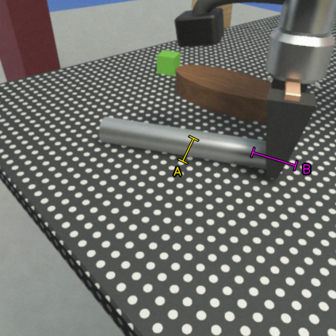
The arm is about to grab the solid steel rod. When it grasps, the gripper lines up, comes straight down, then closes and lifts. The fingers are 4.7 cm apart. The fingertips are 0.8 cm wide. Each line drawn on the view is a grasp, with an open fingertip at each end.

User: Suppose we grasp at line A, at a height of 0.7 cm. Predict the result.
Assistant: It's held firmly, and lifts cleanly.
